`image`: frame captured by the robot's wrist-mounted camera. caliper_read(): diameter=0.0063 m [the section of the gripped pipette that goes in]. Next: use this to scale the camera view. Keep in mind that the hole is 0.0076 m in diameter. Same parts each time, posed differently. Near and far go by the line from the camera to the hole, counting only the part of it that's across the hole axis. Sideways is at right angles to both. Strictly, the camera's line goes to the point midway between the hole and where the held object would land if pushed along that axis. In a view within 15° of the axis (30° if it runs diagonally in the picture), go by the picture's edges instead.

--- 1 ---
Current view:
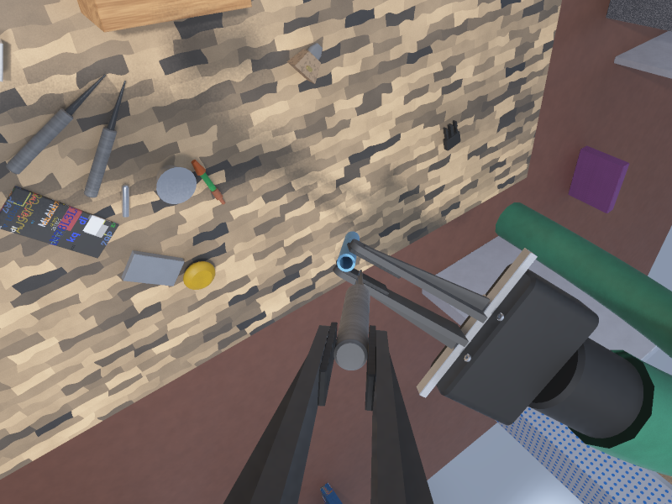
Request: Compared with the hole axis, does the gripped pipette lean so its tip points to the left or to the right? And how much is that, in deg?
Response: 0°
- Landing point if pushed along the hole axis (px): (361, 264)
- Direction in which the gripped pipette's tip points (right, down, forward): [0.08, -0.22, 0.97]

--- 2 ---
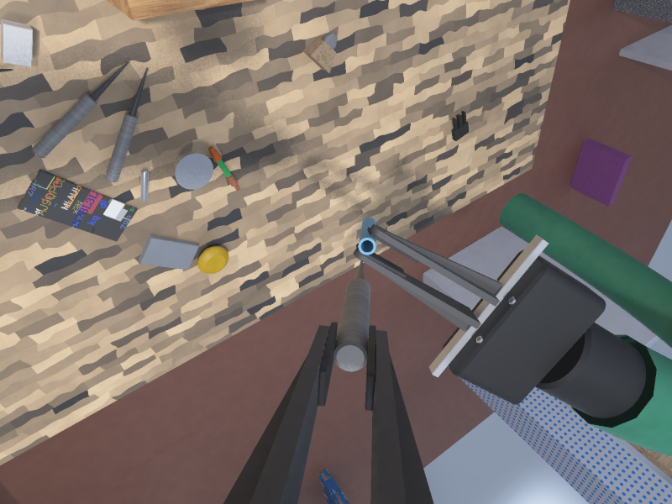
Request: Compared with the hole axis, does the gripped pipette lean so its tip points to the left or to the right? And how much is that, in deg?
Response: 0°
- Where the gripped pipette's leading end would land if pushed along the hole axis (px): (363, 248)
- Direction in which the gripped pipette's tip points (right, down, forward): [0.09, -0.28, 0.96]

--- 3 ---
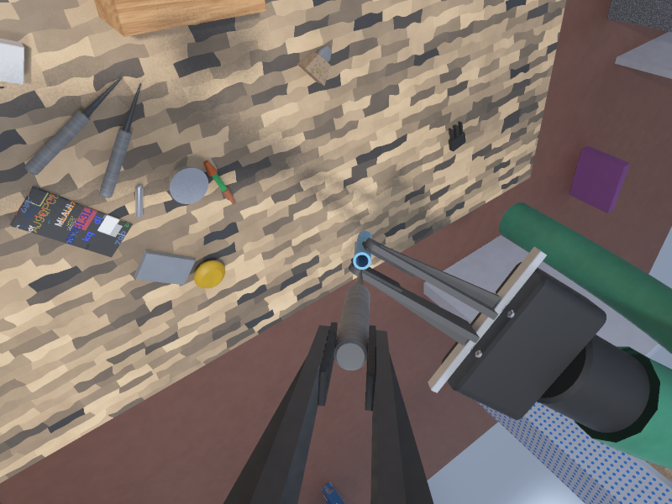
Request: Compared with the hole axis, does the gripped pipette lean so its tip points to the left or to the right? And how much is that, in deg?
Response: 0°
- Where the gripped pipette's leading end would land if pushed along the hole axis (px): (362, 261)
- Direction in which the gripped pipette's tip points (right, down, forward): [0.08, -0.22, 0.97]

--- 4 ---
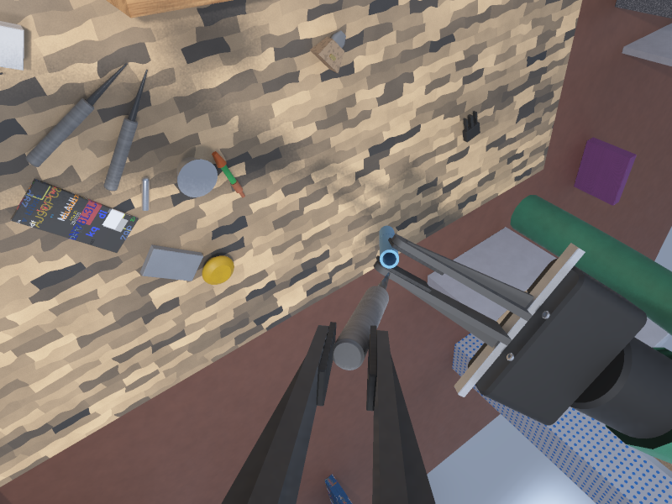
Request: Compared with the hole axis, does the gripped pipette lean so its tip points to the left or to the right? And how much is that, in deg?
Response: Right, 9°
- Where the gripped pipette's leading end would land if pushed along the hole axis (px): (388, 270)
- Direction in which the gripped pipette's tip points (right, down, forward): [0.23, -0.21, 0.95]

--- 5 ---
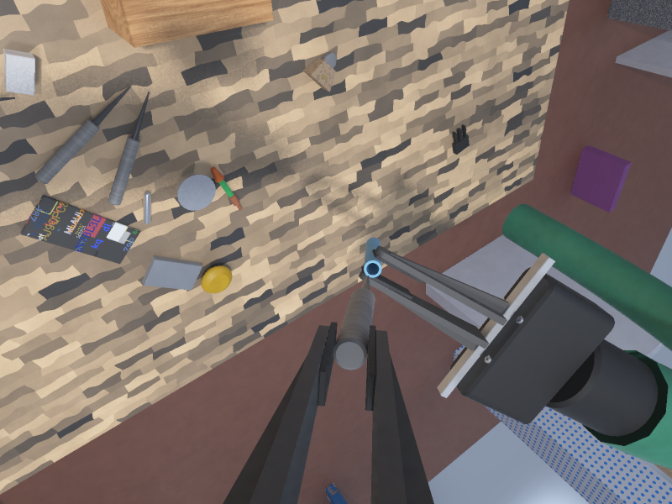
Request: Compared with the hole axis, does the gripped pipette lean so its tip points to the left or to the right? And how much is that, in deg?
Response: Right, 2°
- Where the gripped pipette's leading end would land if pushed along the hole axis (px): (368, 265)
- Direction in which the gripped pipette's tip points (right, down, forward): [0.12, -0.19, 0.97]

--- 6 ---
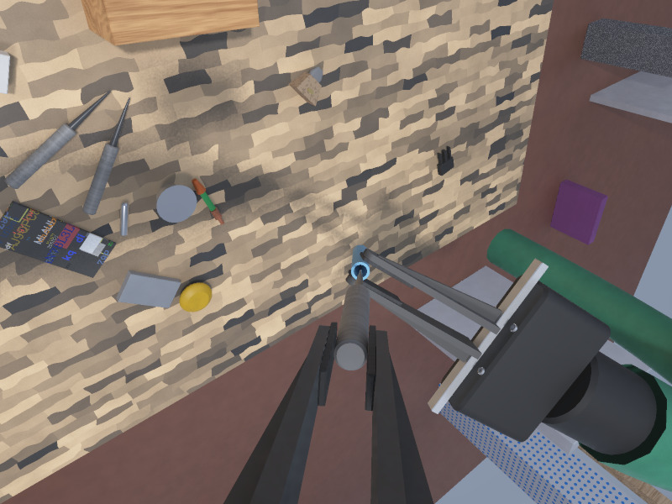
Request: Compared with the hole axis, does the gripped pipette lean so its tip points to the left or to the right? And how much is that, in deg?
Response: Right, 2°
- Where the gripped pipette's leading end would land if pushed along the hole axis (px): (360, 267)
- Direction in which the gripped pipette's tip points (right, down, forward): [0.08, -0.22, 0.97]

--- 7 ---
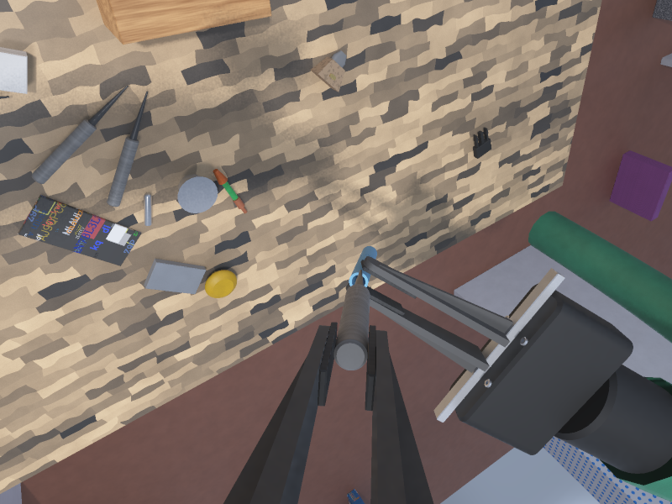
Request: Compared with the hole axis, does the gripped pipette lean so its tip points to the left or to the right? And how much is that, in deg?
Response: Left, 4°
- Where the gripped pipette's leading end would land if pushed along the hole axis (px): (360, 270)
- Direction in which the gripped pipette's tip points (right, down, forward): [0.08, -0.22, 0.97]

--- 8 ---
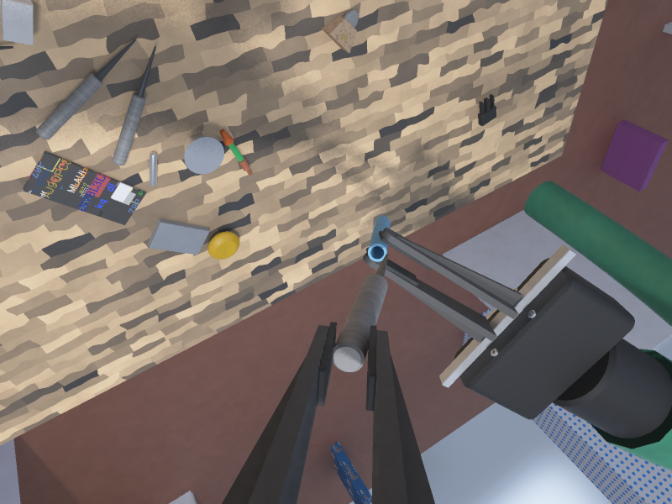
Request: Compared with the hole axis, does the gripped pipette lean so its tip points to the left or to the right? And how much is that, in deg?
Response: Right, 5°
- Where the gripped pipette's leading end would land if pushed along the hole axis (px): (387, 249)
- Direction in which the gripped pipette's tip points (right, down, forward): [0.22, -0.31, 0.92]
